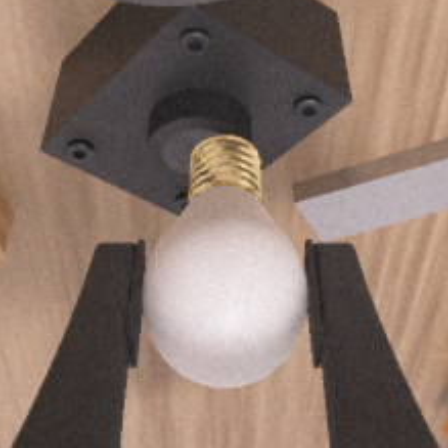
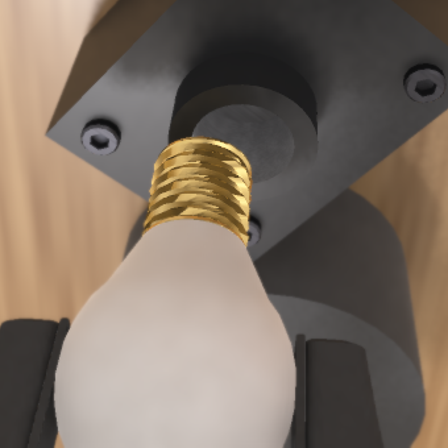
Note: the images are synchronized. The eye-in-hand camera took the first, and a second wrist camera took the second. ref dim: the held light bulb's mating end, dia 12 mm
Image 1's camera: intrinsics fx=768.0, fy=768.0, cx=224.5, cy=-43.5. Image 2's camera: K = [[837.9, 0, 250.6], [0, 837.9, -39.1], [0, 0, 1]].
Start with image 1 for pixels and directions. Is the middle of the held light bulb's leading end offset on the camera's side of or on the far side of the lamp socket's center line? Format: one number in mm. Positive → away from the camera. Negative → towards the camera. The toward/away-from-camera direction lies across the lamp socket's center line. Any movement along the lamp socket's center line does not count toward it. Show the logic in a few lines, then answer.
Image 1: leading end at (225, 159), lamp socket at (199, 153)
Image 2: leading end at (204, 167), lamp socket at (242, 145)
Let g be the gap along the axis, d the offset away from image 1's camera, and s the offset to the right in image 1
s ≈ 4.4 mm
In image 1 it looks 0.7 mm out along the axis: 0.78 g + 0.63 d - 0.01 s = 0.7
In image 2 it looks 2.9 mm out along the axis: 0.66 g - 0.75 d = 2.9
Solving: g = 2.4 mm, d = -1.8 mm
Answer: -1.8
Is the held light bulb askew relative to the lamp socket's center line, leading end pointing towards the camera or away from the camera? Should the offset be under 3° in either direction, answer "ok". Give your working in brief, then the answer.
If it were straight, the held light bulb would be seen about 51° from end-on
It's seen about 44° from end-on
Its tail end leans 51 - 44 = 7° towards the camera, so its leading end points away from the camera
Answer: Away
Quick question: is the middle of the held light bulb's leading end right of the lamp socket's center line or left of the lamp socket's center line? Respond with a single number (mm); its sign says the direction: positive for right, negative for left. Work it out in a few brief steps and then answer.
Leading end at (225, 159), lamp socket at (199, 153)
Gap along the axis ≈ 2.4 mm
Pushed straight in, it lands at (225, 147)
Its miss has a component of 25.8 px right
Scale that way ≈ 5.84 px/mm
Offset = 25.8 / 5.84 = 4.4 mm
Answer: 4.4
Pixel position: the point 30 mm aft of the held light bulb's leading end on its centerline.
(224, 319)
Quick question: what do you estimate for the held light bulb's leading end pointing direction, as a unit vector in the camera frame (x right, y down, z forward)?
[0.00, -0.48, 0.88]
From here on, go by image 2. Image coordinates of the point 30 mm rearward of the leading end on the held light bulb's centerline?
(171, 424)
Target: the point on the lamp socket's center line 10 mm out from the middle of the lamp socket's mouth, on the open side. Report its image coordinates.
(237, 205)
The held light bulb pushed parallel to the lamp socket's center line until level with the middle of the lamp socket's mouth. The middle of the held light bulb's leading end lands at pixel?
(206, 153)
